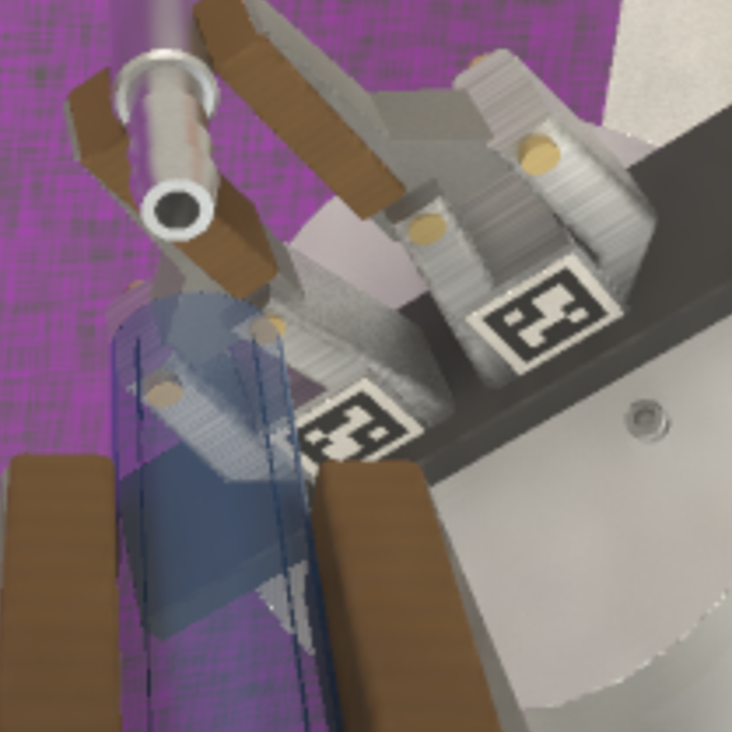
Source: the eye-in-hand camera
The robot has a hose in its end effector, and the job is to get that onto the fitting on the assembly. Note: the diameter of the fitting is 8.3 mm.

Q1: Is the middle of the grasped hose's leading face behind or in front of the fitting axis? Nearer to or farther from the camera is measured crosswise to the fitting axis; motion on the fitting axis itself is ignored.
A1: in front

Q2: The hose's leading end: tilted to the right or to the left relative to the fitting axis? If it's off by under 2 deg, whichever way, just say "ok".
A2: ok

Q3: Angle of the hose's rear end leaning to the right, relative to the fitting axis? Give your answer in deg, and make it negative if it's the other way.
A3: -1

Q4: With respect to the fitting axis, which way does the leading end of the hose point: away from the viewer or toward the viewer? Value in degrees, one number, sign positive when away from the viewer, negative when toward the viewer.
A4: -8

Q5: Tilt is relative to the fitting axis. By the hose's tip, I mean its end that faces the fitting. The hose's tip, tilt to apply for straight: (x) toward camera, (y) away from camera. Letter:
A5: y
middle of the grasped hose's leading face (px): (195, 352)
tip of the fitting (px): (177, 210)
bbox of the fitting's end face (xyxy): [141, 179, 213, 240]
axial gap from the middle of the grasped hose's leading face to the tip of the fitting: 25.0 mm
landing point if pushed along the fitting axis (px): (174, 163)
